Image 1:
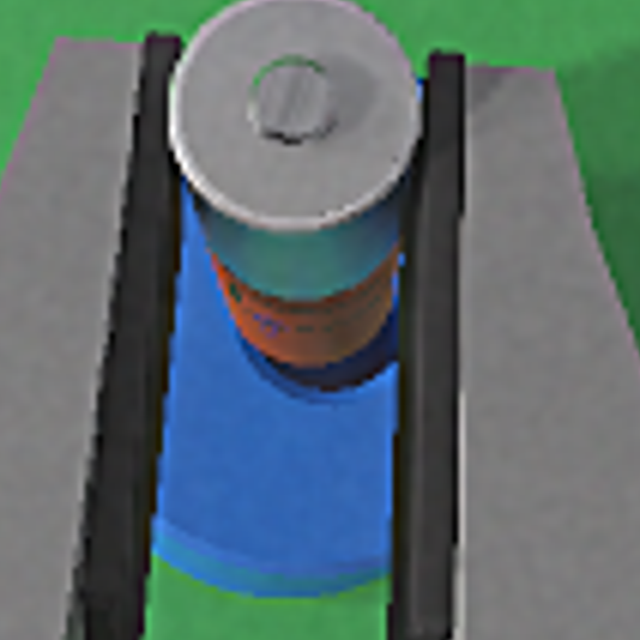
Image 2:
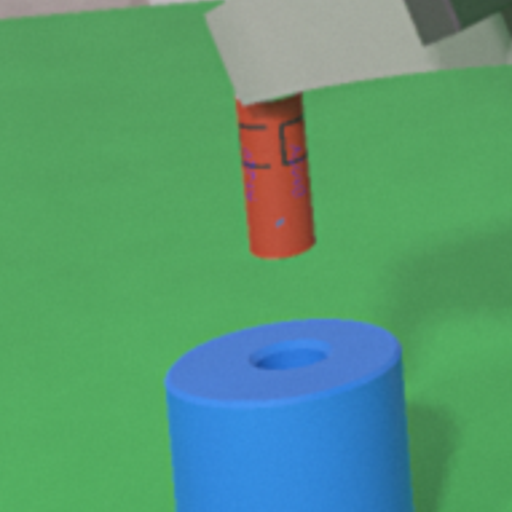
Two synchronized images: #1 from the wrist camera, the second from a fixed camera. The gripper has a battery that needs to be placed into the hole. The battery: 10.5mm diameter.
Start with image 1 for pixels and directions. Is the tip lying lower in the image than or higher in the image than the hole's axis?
Lower
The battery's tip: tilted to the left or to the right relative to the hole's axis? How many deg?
4° right
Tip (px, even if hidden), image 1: [309, 281]
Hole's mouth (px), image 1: [330, 309]
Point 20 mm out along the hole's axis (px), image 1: [349, 253]
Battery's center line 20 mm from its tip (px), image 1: [303, 218]
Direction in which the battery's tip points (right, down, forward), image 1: [0.05, 0.18, 0.98]
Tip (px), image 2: [283, 248]
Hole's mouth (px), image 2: [290, 354]
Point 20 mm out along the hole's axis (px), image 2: [281, 234]
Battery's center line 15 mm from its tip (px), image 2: [274, 158]
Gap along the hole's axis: 18.5 mm
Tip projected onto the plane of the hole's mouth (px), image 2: [292, 360]
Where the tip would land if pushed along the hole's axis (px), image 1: [296, 330]
